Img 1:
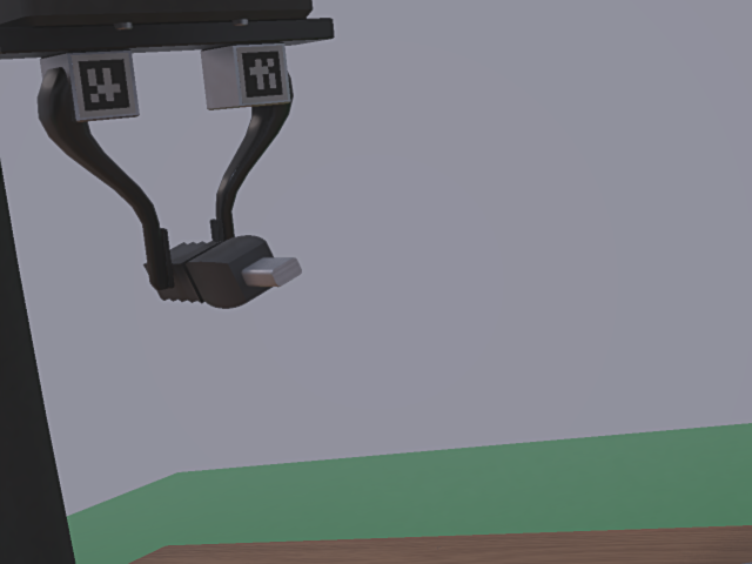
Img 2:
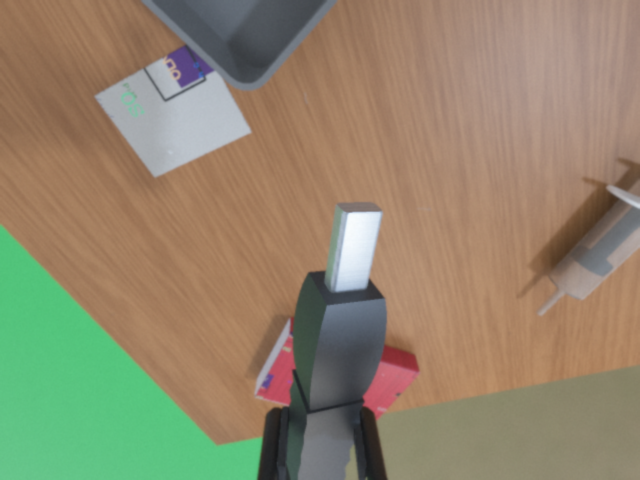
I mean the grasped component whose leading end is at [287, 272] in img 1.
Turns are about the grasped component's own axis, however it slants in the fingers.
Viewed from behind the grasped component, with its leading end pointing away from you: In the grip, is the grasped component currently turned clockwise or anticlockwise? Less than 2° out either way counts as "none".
clockwise
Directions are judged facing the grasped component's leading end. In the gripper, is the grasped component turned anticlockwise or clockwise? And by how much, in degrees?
18.1° anticlockwise
